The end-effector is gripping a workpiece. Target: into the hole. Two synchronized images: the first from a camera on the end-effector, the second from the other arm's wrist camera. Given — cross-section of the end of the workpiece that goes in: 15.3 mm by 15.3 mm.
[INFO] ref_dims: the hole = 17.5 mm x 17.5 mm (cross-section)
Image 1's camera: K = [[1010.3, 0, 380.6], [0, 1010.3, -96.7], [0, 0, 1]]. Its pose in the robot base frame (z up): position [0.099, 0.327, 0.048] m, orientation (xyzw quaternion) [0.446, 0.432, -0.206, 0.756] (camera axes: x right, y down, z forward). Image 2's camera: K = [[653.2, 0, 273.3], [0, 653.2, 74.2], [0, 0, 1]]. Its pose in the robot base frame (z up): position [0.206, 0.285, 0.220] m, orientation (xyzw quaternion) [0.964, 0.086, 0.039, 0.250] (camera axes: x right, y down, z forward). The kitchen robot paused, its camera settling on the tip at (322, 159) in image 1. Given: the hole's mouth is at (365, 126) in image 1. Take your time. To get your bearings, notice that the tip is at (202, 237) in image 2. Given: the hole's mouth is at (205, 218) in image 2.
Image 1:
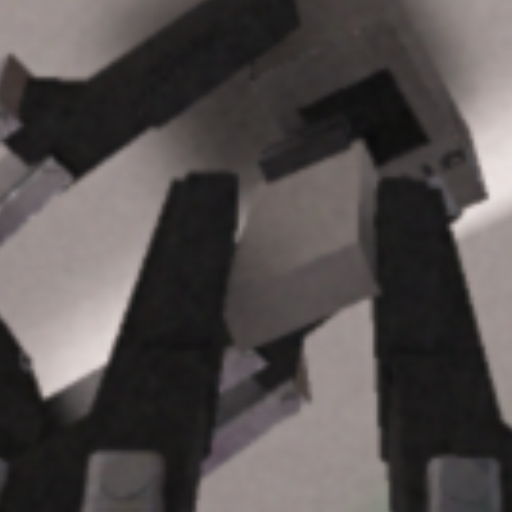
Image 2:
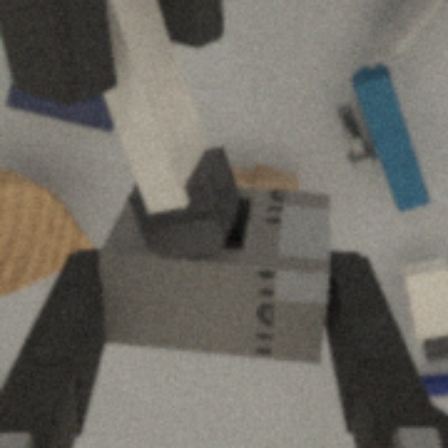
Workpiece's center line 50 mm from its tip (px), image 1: (303, 269)
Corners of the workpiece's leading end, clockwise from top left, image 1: (282, 144), (338, 119), (363, 175), (306, 199)
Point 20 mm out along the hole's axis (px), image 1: (373, 195)
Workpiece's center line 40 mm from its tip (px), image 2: (134, 50)
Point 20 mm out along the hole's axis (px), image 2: (205, 136)
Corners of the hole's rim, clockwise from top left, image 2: (173, 192), (250, 199), (240, 248), (154, 240)
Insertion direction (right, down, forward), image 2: [-0.04, 0.92, 0.40]
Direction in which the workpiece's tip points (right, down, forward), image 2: [0.28, 0.92, 0.28]
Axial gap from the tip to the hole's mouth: 2.3 mm
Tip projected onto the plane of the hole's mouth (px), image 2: (202, 247)
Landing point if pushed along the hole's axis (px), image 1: (322, 152)
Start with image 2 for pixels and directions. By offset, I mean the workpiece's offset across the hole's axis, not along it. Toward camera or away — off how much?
9.5 mm toward the camera.
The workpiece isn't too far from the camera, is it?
No, it isn't.
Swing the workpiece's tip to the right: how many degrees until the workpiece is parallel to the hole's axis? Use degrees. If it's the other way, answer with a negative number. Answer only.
-18
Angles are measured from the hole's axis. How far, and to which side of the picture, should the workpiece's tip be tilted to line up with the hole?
18° to the left
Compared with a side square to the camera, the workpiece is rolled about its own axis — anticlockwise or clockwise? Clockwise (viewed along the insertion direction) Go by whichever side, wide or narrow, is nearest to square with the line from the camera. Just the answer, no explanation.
Clockwise
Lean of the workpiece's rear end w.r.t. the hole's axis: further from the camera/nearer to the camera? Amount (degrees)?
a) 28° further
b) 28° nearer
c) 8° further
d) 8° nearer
c
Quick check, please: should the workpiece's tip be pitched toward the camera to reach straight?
No
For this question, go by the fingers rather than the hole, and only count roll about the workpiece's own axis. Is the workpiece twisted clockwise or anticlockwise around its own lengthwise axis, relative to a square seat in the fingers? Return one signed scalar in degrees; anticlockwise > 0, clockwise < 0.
26
